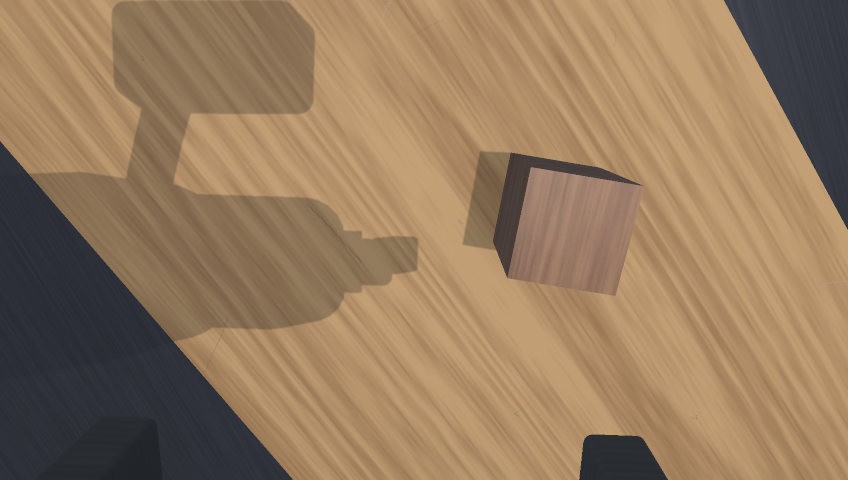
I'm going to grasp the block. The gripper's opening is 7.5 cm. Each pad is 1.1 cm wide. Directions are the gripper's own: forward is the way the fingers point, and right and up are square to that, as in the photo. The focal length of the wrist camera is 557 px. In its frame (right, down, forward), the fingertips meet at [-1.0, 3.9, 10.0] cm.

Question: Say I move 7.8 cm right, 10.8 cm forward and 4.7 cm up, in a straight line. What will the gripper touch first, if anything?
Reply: Nothing

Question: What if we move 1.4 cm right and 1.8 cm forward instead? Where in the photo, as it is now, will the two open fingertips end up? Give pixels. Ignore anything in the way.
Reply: [269, 401] and [627, 414]

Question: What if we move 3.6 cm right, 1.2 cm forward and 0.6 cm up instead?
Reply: [367, 391] and [749, 405]
